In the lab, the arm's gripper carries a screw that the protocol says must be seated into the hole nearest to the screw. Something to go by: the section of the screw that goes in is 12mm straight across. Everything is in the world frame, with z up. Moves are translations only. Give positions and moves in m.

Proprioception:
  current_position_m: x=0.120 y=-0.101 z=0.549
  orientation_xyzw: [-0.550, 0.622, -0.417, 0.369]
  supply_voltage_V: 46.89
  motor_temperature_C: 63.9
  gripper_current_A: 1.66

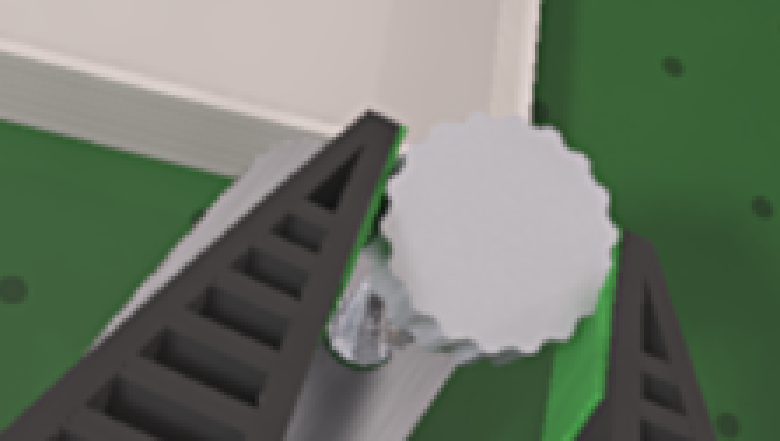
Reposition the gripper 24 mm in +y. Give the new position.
x=0.120 y=-0.077 z=0.549
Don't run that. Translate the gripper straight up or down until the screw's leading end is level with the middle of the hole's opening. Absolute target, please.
x=0.120 y=-0.101 z=0.546
